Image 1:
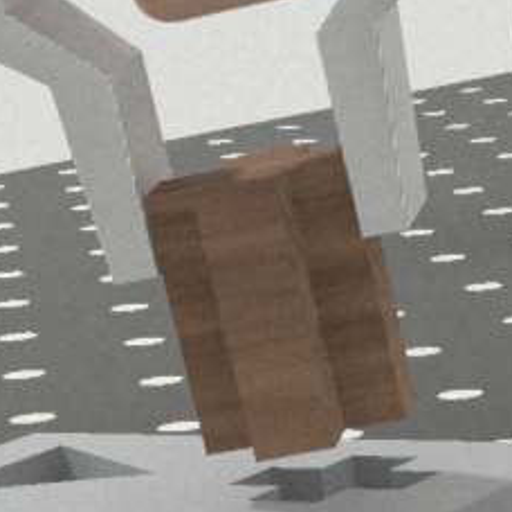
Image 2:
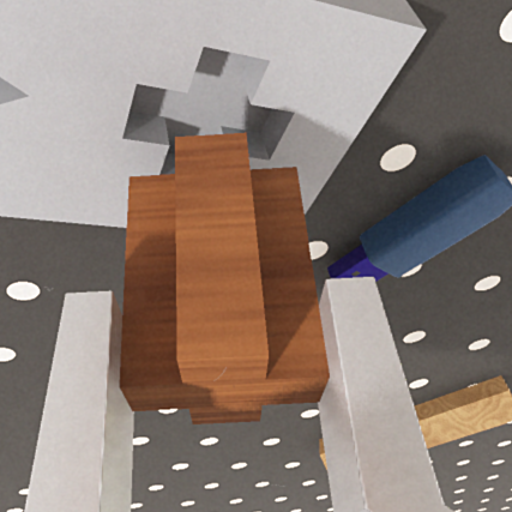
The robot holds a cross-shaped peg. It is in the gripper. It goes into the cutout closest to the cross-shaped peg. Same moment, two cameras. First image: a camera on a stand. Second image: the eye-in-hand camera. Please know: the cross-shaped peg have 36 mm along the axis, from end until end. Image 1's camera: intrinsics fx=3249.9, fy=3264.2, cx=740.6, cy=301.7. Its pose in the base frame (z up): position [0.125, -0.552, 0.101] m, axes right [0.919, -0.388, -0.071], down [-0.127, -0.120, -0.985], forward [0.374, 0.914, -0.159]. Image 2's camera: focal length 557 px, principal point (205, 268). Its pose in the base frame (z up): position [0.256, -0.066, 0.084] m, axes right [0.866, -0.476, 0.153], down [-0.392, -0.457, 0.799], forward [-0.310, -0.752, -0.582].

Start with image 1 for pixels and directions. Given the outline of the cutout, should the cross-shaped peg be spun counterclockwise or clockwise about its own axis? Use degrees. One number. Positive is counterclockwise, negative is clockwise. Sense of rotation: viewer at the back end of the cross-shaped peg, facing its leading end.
-21.4

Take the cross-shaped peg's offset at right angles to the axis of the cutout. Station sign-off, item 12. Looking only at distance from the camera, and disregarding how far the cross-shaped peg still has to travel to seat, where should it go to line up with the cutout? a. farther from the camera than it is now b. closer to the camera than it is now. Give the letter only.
a

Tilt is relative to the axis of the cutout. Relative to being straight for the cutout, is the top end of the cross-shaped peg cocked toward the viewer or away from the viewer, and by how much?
Toward the viewer, 3.1°

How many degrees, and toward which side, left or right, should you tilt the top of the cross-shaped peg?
7.7 degrees, right

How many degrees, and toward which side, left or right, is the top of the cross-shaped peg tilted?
7.7 degrees, left
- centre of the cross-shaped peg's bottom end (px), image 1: (312, 426)
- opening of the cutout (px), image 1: (334, 478)
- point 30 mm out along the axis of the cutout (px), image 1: (314, 261)
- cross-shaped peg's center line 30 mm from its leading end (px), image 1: (261, 210)
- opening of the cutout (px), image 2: (209, 125)
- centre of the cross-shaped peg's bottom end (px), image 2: (213, 192)
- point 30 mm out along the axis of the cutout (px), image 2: (243, 266)
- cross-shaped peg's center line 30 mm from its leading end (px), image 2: (222, 357)
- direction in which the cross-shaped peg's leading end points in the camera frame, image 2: [-0.03, -0.85, 0.52]
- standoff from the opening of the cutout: 8.8 mm
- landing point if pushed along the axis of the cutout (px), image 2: (205, 157)
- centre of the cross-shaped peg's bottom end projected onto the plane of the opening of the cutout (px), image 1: (318, 490)

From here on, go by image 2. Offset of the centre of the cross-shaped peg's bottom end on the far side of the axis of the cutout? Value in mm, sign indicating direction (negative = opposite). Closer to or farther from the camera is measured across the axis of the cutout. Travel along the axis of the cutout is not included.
6.9

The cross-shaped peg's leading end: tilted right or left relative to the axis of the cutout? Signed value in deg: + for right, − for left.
7.5

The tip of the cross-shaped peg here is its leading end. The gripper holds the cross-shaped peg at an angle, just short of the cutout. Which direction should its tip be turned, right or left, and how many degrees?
Left, 7.5 degrees
